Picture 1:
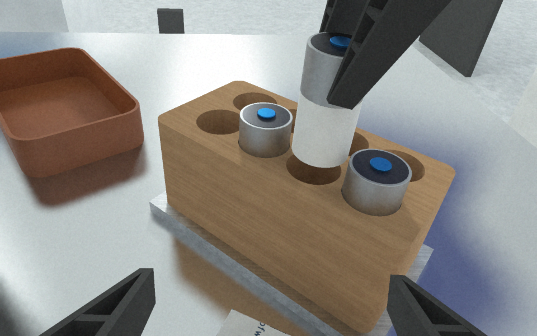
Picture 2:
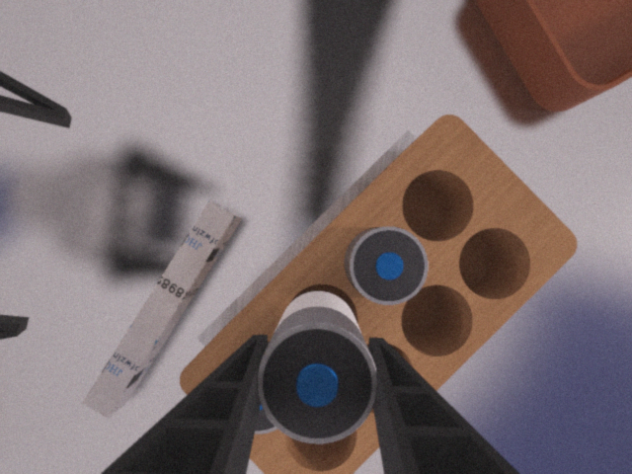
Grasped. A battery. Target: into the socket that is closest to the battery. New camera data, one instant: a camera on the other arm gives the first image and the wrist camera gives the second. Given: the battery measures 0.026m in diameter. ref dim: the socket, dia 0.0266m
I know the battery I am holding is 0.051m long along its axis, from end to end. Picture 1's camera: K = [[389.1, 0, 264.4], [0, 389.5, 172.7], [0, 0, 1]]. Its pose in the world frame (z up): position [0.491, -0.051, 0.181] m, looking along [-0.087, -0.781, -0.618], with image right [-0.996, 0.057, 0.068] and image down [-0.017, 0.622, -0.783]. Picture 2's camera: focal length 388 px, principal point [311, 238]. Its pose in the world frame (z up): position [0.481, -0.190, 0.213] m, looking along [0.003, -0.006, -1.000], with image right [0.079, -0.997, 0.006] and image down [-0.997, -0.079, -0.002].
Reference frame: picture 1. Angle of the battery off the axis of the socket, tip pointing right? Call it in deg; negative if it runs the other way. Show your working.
Tip at [319, 150]
50 mm back along its center line: [341, 43]
If it were straight, that would be at [340, 42]
The difference has a component of 1.5 px right
At about 2.67 px/mm, that's 1.5 / 2.67 = 0.6 mm
Its rear end leans asin(0.6 / 50) = 1° that way, so its tip points left
Answer: -1
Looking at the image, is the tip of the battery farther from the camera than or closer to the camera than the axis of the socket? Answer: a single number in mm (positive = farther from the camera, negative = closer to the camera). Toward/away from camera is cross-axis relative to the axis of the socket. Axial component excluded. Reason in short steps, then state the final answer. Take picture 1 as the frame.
Tip at [319, 150], socket at [313, 167]
Gap along the axis ≈ 10.8 mm
Pushed straight in, it lands at [316, 169]
Its miss has a component of 1.5 px closer to the camera
Scale that way ≈ 1.25 px/mm
Offset = 1.5 / 1.25 = 1.2 mm
Answer: -1.2
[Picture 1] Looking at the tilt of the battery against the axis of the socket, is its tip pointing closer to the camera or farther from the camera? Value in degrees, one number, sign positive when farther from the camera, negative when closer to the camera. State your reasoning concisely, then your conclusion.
Tip at [319, 150]
50 mm back along its center line: [341, 43]
If it were straight, that would be at [340, 42]
The difference has a component of 1.1 px closer to the camera
At about 0.9 px/mm, that's 1.1 / 0.9 = 1.2 mm
Its rear end leans asin(1.2 / 50) = 1° that way, so its tip points farther from the camera
Answer: 1
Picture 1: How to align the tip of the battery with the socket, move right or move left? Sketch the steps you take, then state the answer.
Tip at [319, 150], socket at [313, 167]
Gap along the axis ≈ 10.8 mm
Pushed straight in, it lands at [316, 169]
Its miss has a component of 2.8 px right
Scale that way ≈ 2.11 px/mm
Offset = 2.8 / 2.11 = 1.3 mm
Answer: left
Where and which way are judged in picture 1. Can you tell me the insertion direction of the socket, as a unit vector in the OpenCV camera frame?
[-0.07, 0.78, 0.62]
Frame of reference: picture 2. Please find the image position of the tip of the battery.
[318, 329]
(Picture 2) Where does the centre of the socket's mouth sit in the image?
[321, 319]
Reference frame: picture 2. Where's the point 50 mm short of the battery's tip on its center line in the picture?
[317, 383]
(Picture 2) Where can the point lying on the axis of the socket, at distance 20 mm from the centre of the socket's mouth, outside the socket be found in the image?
[323, 333]
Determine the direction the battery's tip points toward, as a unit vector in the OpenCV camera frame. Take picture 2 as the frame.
[0.02, 0.00, 1.00]
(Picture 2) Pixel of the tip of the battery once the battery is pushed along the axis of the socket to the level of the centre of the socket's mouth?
[317, 322]
